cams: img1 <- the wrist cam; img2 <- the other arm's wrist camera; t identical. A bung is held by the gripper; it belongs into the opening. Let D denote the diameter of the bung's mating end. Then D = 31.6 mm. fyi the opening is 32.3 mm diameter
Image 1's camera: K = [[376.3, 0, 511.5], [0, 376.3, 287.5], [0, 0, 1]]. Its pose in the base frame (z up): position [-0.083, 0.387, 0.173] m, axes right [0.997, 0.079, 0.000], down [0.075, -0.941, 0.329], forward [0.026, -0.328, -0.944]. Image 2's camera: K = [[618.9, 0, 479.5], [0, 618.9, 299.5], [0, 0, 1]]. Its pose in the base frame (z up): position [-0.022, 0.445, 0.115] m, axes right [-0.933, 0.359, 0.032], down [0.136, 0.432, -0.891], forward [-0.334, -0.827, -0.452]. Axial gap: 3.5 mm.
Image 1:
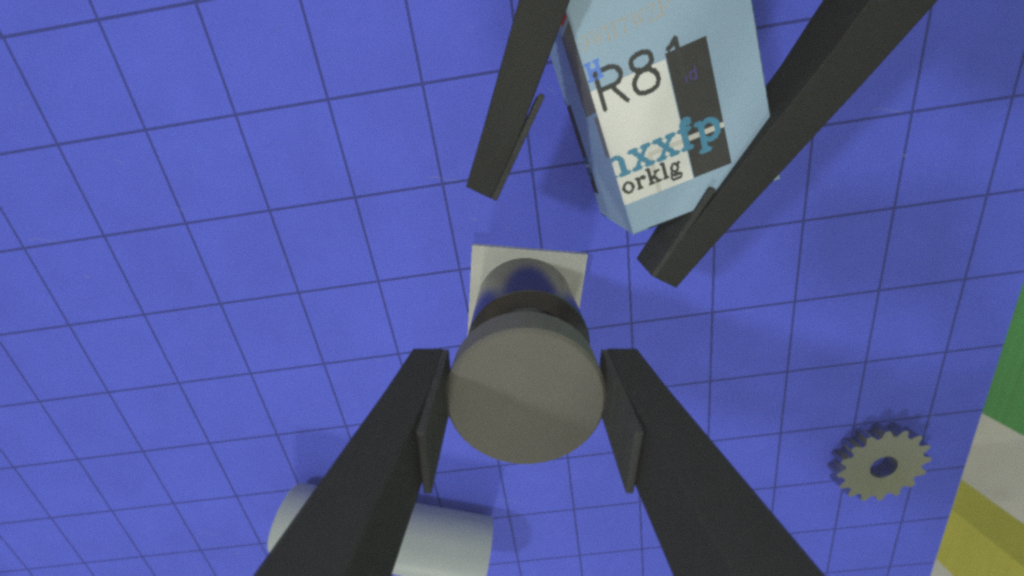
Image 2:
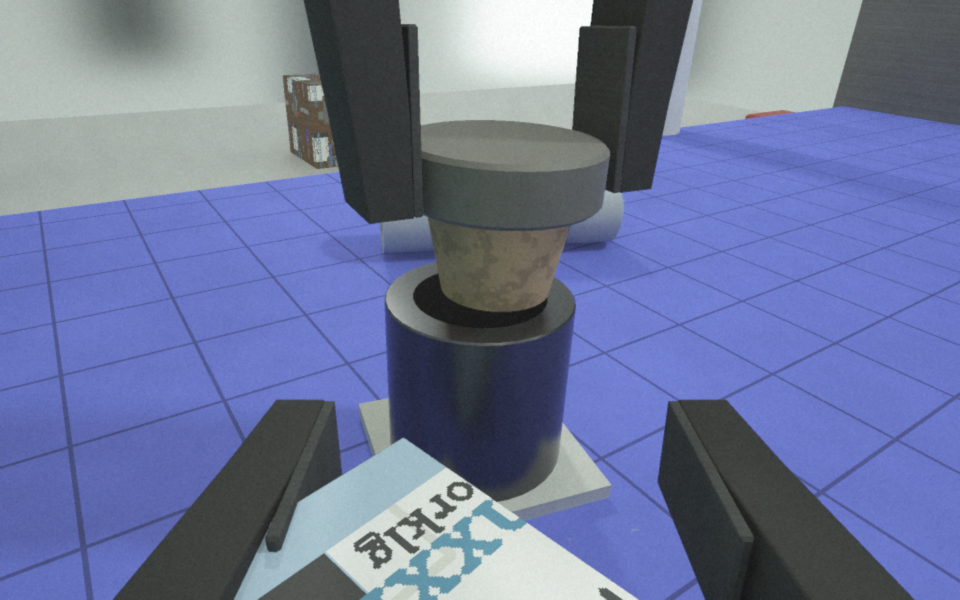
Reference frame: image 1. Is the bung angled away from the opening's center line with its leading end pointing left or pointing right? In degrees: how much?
1° right
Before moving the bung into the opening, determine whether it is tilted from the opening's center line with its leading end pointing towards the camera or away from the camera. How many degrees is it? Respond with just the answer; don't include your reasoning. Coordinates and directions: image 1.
0°
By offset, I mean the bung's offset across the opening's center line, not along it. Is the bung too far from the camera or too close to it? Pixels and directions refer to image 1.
Too close to the camera, by 3.7 mm.
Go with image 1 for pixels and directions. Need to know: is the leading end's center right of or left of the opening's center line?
left
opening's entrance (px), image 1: (528, 348)
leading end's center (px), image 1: (523, 343)
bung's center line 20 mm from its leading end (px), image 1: (524, 374)
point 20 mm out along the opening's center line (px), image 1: (531, 378)
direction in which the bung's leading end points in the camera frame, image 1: [0.01, -0.33, 0.94]
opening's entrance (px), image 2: (480, 295)
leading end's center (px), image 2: (494, 286)
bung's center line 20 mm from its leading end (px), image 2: (500, 204)
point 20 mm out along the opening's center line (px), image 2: (483, 215)
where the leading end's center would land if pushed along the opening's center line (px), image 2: (494, 300)
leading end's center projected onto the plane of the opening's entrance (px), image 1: (523, 339)
